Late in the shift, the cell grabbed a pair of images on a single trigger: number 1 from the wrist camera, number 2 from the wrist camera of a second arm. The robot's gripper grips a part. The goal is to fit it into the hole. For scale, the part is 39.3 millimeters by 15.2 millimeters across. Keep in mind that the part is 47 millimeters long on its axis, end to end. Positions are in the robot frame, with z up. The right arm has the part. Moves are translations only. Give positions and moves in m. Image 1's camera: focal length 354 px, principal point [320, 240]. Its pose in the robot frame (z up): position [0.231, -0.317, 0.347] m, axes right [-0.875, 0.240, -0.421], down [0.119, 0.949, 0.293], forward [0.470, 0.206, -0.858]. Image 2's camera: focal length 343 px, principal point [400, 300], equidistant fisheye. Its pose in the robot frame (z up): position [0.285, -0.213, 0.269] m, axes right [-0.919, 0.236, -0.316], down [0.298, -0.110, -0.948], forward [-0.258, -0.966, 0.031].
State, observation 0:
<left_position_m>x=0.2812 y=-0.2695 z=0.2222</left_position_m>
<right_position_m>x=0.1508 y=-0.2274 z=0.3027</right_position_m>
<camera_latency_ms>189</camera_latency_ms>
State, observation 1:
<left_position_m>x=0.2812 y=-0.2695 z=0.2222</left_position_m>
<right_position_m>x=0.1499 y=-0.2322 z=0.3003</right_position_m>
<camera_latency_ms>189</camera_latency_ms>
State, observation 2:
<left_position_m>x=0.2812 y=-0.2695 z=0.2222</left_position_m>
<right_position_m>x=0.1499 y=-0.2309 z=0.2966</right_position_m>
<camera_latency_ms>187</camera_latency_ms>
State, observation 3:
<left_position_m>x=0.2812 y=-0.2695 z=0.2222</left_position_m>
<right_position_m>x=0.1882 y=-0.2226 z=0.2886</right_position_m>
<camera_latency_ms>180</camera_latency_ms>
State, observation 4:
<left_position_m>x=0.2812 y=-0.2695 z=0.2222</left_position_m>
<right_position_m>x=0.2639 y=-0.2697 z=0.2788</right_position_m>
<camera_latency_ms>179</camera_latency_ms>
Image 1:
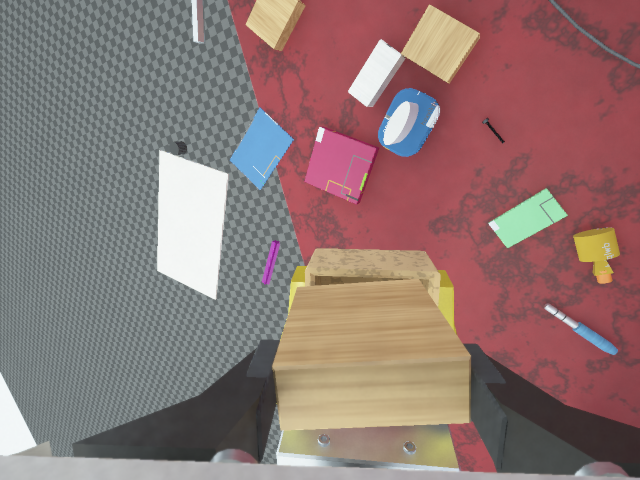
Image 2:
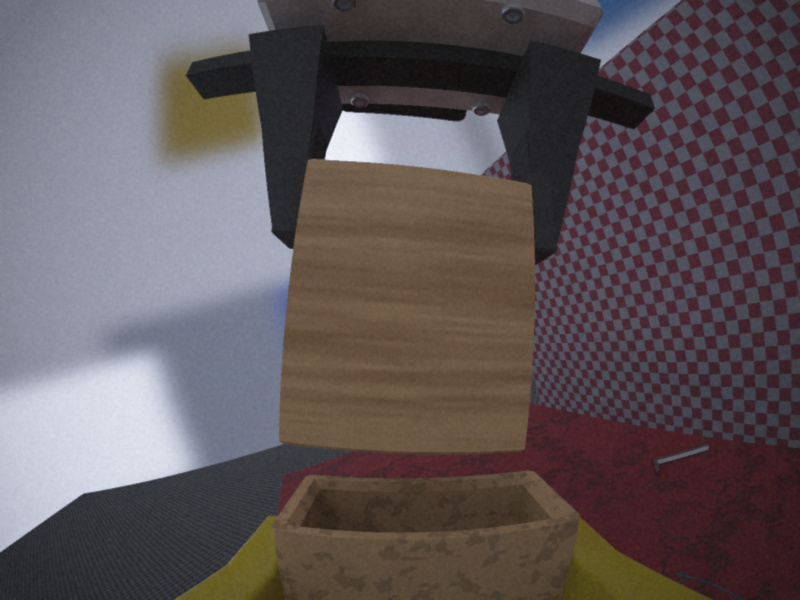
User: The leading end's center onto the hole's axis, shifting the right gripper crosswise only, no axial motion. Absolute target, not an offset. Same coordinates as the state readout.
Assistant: x=0.2608 y=-0.2655 z=0.2777
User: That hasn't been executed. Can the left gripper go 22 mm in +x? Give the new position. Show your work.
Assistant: Now at x=0.2812 y=-0.2695 z=0.2222
Move by x=0.0220 y=0.0000 z=0.0000
x: 0.2812 + 0.0220 = 0.3032
y: -0.2695 + 0.0000 = -0.2695
z: 0.2222 + 0.0000 = 0.2222
So: x=0.3032 y=-0.2695 z=0.2222
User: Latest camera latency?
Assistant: 179 ms
